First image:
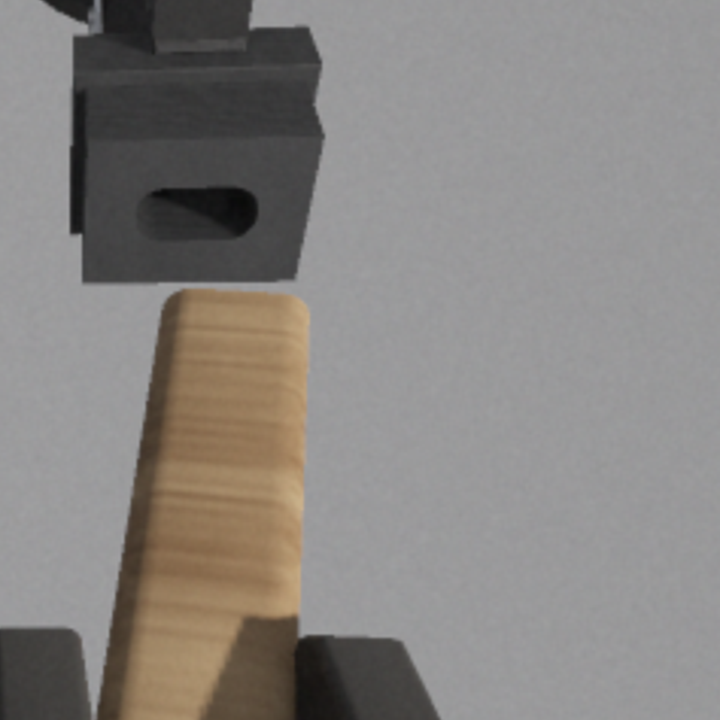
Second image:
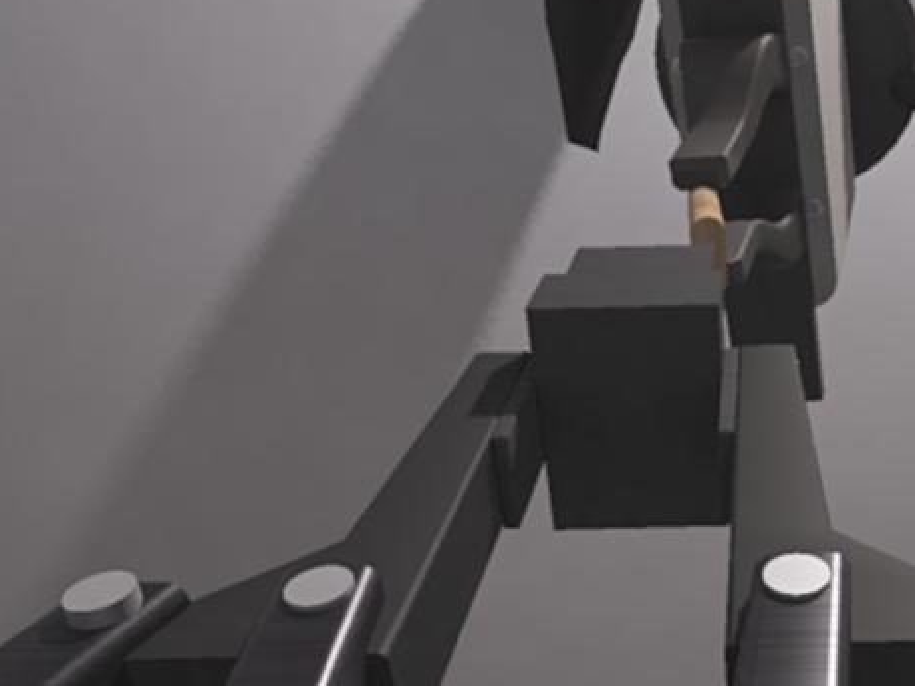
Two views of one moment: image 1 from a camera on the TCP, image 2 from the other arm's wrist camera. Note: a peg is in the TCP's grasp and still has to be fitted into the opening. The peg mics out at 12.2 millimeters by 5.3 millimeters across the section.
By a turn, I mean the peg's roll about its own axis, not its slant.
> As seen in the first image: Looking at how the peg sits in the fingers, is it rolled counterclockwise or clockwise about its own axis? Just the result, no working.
Counterclockwise
